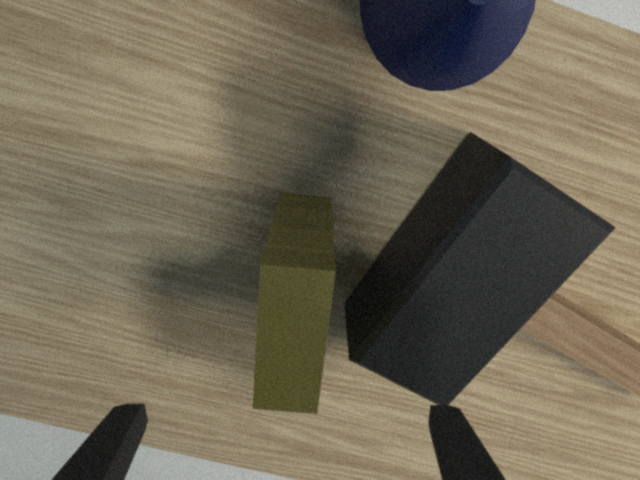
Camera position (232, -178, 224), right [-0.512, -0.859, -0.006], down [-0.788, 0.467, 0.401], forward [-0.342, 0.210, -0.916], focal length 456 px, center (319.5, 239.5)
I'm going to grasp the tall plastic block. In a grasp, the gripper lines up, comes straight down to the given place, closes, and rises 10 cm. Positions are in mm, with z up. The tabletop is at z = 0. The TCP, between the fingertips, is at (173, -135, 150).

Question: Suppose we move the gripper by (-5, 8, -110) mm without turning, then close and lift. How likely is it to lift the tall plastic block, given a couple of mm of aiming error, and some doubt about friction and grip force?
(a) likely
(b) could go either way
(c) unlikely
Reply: a

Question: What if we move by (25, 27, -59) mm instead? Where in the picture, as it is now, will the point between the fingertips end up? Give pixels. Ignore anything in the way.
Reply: (188, 257)

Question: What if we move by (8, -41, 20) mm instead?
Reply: (484, 372)

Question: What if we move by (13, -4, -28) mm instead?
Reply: (282, 291)

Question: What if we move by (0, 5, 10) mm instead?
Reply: (263, 461)

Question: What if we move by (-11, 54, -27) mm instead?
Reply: (162, 437)

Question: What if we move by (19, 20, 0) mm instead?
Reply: (158, 390)

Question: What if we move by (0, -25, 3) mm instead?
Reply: (397, 375)

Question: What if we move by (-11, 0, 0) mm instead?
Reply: (315, 446)
